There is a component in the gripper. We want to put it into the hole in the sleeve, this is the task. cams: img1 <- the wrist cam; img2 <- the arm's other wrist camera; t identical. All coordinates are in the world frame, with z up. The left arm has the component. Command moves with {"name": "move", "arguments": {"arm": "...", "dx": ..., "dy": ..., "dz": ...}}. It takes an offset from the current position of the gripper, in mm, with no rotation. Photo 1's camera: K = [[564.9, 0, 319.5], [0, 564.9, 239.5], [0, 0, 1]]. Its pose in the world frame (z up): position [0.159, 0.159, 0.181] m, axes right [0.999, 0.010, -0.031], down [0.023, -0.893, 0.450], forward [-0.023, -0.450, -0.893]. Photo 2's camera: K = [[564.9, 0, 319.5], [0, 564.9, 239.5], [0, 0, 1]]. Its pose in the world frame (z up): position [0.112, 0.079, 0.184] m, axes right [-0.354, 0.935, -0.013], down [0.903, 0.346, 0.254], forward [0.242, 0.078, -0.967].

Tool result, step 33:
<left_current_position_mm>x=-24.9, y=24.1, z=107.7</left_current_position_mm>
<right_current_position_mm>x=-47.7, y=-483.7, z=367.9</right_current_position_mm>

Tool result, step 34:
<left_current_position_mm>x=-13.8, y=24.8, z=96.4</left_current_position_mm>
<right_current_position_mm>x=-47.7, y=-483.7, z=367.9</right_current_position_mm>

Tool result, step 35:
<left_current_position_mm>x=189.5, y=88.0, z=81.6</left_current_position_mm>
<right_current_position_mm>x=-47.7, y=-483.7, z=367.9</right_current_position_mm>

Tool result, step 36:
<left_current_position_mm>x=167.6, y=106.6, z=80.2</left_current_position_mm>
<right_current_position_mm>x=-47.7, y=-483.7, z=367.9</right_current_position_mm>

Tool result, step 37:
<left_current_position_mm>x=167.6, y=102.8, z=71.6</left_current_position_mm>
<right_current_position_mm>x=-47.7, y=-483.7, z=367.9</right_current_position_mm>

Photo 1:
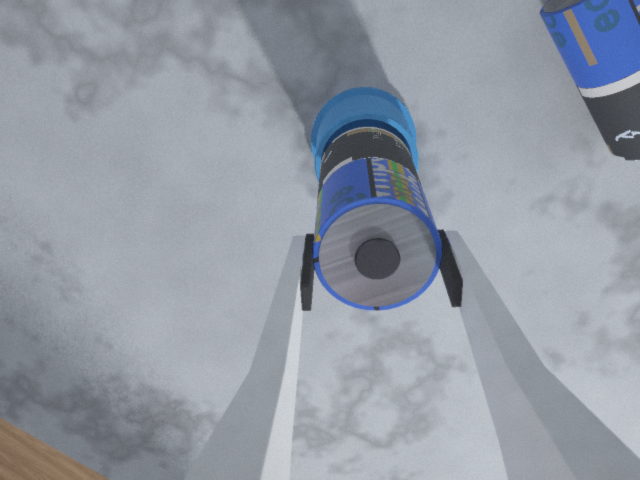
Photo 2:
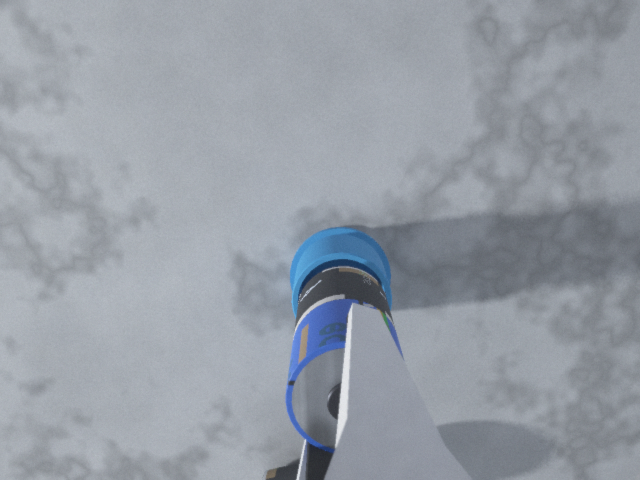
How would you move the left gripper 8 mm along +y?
{"name": "move", "arguments": {"arm": "left", "dx": 0.0, "dy": 8.0, "dz": 0.0}}
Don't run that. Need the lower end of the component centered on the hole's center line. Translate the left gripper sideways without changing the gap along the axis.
{"name": "move", "arguments": {"arm": "left", "dx": 0.3, "dy": 0.0, "dz": 0.0}}
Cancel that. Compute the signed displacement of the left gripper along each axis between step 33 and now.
x=192.5, y=78.7, z=-36.1
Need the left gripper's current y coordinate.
102.8 mm
